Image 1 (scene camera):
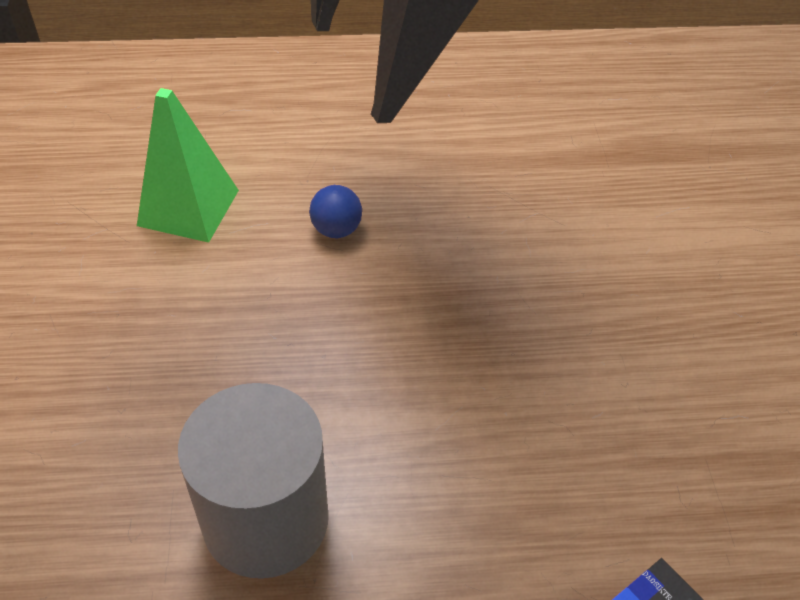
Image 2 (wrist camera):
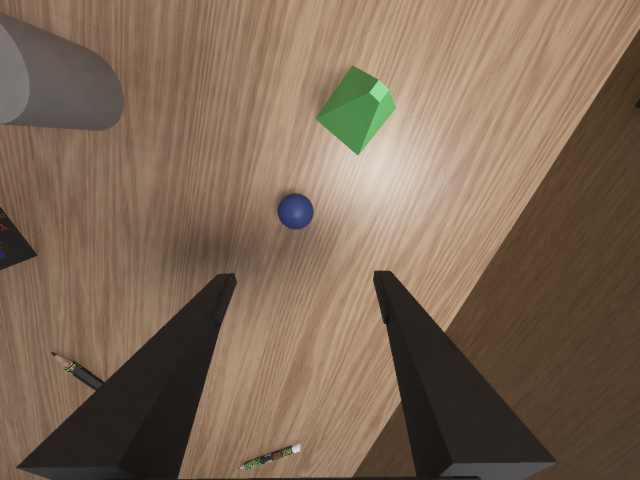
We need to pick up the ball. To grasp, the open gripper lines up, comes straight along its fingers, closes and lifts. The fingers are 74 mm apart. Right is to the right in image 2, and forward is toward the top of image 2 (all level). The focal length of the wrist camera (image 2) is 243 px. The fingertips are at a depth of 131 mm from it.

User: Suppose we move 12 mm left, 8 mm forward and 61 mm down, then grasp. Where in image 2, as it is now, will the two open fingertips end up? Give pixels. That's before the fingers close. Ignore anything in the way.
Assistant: [244, 227] and [342, 225]

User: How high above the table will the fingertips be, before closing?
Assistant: 38 mm

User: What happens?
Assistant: The fingers miss it, and close on air.

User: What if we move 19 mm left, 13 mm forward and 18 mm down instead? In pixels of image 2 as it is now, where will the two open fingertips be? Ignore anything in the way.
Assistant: [210, 242] and [336, 240]

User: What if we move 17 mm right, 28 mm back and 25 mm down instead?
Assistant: [278, 294] and [388, 292]
